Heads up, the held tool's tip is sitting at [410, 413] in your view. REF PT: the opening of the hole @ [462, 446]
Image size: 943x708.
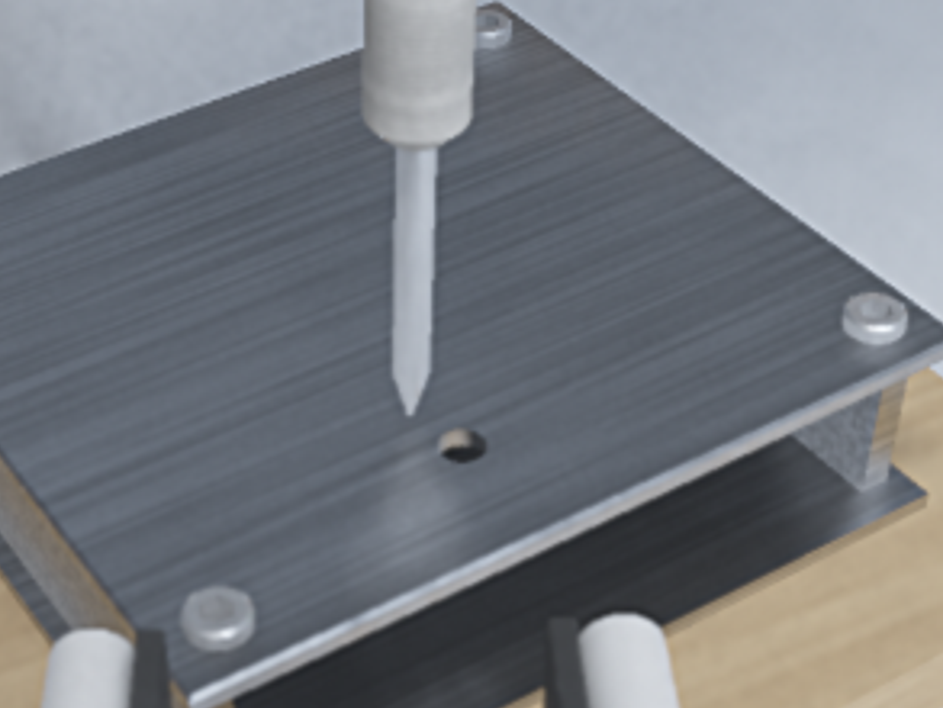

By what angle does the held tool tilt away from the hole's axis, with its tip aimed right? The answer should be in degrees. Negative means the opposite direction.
-1

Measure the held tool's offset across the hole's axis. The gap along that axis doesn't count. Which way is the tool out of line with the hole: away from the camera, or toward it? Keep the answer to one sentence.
It is out of line away from the camera.
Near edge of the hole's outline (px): [462, 463]
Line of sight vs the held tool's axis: 51 degrees
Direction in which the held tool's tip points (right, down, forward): [0.00, 0.72, 0.69]
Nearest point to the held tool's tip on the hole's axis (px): [462, 438]
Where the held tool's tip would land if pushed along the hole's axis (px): [410, 421]
